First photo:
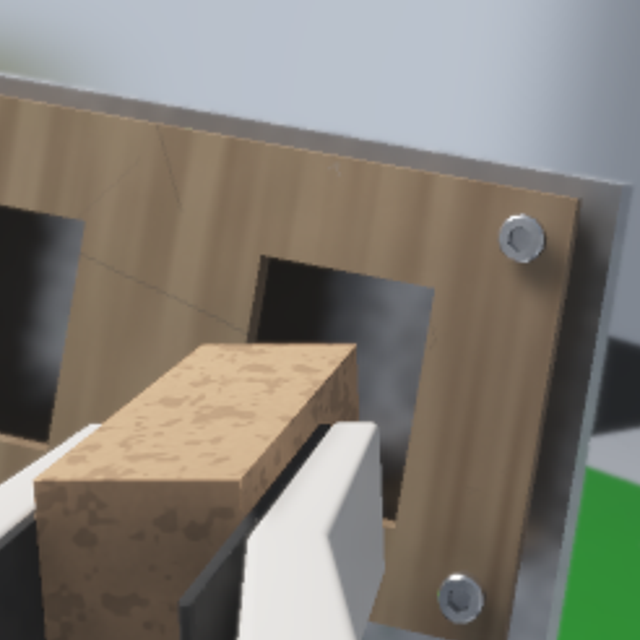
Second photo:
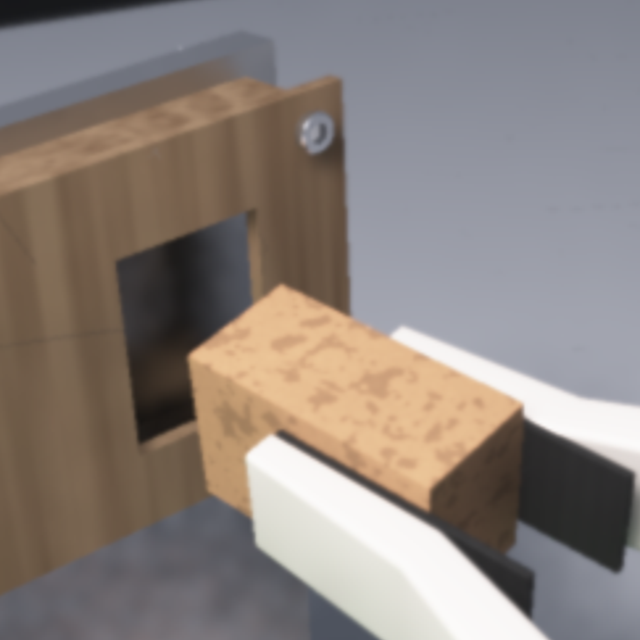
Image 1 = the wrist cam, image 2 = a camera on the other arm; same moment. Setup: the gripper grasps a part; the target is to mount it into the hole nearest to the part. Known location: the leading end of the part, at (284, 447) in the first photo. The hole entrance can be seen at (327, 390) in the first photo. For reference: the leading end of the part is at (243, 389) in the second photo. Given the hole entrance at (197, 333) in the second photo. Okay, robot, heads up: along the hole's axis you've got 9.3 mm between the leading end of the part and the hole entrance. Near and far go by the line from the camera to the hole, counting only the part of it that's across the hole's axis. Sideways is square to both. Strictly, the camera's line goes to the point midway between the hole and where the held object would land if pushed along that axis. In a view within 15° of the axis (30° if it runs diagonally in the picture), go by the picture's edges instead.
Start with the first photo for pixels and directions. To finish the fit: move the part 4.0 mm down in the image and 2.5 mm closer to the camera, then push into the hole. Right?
Not yet. That move goes the wrong way. Tilt the part's tail end 12° up in the image and 4° farther from the camera, pivoting on its tip. Roll it 9° clockwise, as seen from its tail end. Shift the part 4.0 mm up in the image and 2.5 mm closer to the camera. Then push it straight in.
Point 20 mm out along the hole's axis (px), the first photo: (242, 424)
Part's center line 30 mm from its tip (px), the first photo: (174, 580)
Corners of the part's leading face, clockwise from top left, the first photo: (201, 345), (356, 344), (365, 546), (214, 547)
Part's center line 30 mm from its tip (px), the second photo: (434, 495)
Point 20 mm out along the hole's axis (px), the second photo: (293, 387)
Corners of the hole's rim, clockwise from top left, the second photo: (115, 260), (256, 207), (270, 398), (139, 456)
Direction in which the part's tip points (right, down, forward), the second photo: [-0.67, -0.42, 0.61]
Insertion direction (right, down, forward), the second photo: [-0.53, -0.37, 0.76]
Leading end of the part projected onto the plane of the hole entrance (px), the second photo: (200, 364)
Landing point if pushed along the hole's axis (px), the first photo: (321, 429)
